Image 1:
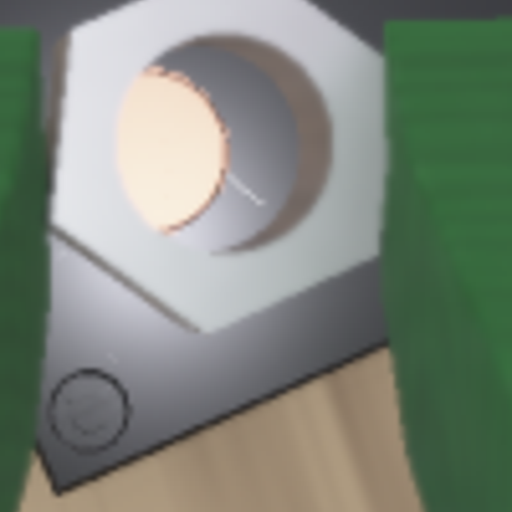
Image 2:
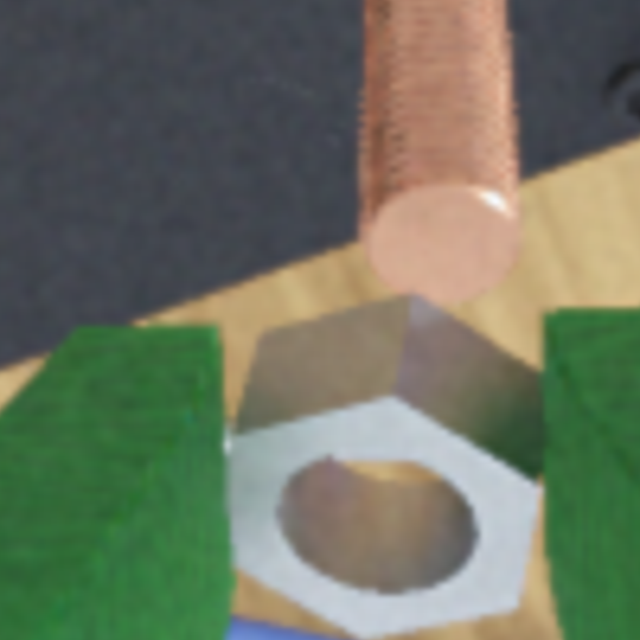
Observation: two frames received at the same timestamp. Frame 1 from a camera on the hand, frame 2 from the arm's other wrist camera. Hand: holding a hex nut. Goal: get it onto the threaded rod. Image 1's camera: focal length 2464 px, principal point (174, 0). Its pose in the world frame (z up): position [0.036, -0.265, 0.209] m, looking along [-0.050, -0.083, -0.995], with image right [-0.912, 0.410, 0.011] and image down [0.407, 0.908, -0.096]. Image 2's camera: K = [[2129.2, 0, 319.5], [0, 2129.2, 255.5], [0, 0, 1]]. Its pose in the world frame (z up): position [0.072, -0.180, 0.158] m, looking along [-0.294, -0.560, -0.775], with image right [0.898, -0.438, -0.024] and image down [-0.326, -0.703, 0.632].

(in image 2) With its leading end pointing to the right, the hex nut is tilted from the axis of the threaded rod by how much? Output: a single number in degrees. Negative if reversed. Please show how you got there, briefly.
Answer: Leading end at (398, 413)
10 mm back along its center line: (377, 522)
If it were straight, that would be at (398, 523)
The difference has a component of 21.6 px to the left
At about 15.93 px/mm, that's 21.6 / 15.93 = 1.4 mm
Its tail end leans asin(1.4 / 10) = 8° that way, so its leading end points to the right
Final answer: +8
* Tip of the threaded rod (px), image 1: (145, 152)
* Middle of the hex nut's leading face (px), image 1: (198, 148)
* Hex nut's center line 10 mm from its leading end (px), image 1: (225, 142)
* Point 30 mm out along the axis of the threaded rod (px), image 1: (145, 134)
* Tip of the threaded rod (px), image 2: (442, 246)
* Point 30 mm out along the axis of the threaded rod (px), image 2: (452, 550)
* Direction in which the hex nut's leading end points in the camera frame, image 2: [0.16, -0.63, 0.76]
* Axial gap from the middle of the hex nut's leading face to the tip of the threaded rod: 18.1 mm
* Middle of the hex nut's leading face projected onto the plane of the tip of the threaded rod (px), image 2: (397, 242)
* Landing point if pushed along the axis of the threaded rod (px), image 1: (192, 158)
